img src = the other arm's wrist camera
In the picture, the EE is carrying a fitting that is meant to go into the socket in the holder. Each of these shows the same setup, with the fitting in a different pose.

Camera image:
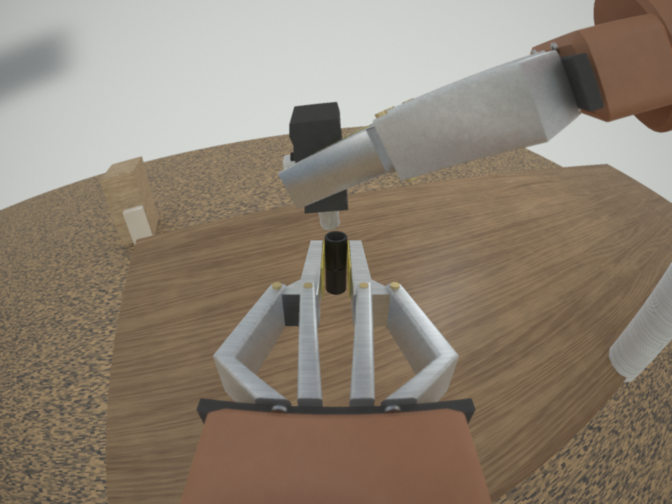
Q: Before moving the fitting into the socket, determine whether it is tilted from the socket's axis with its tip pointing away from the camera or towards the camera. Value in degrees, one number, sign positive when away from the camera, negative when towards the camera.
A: +14.6

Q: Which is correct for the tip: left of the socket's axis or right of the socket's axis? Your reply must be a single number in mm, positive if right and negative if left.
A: -3.4

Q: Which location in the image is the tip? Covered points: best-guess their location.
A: (330, 224)

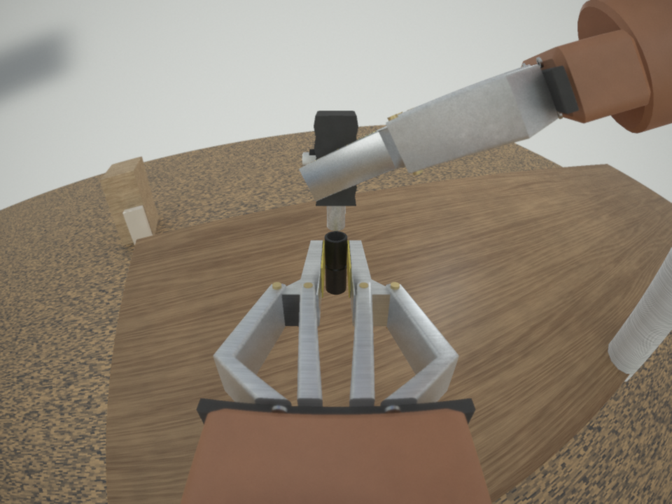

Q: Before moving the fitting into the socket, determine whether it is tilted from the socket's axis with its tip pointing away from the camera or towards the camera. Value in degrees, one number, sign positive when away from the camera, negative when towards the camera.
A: 0.0

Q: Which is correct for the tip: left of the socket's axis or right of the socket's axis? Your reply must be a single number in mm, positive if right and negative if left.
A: 0.0

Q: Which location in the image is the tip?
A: (335, 226)

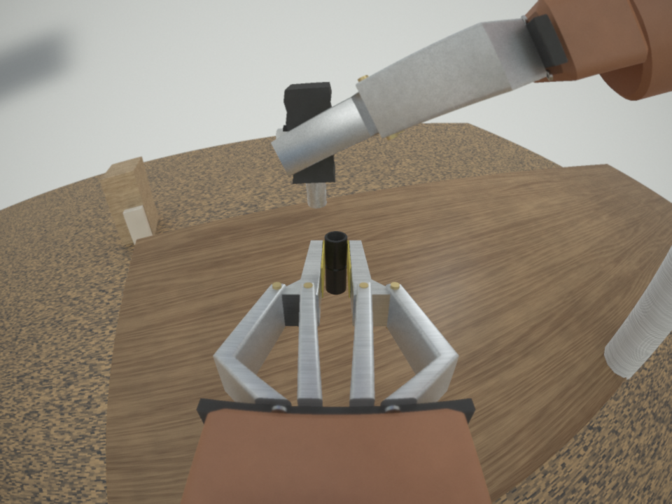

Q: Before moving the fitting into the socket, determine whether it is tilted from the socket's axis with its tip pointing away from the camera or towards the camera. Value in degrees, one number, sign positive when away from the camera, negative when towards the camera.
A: +5.3

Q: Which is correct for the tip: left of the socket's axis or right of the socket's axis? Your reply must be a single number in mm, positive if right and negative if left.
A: -11.1

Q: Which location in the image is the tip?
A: (317, 204)

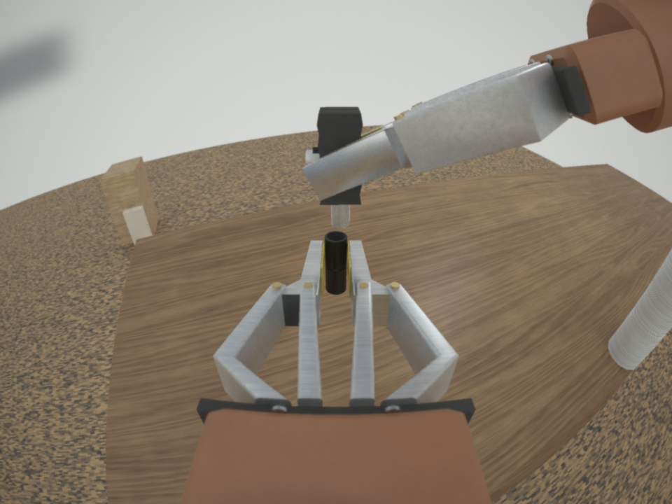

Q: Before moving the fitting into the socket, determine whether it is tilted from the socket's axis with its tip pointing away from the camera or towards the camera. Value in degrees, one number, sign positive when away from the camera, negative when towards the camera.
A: +3.1

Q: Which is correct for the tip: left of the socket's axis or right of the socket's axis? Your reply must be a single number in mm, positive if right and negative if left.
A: +2.9

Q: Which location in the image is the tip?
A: (340, 224)

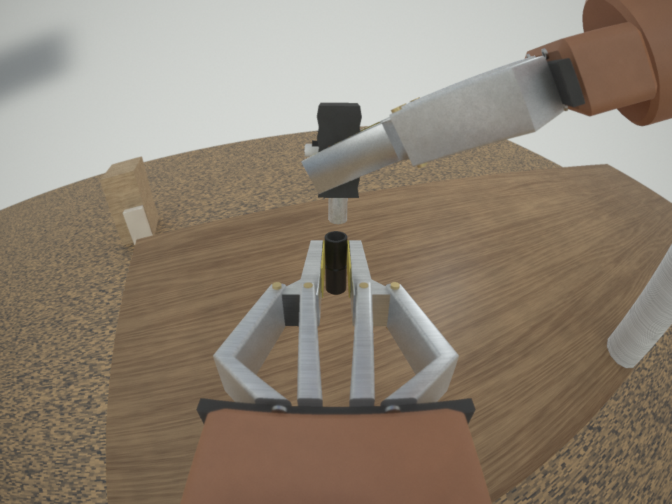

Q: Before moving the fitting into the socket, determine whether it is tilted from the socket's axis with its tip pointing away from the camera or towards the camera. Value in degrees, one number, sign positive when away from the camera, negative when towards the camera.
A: -1.0

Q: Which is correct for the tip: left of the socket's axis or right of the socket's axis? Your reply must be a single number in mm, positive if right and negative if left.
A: +1.2

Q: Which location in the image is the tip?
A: (338, 220)
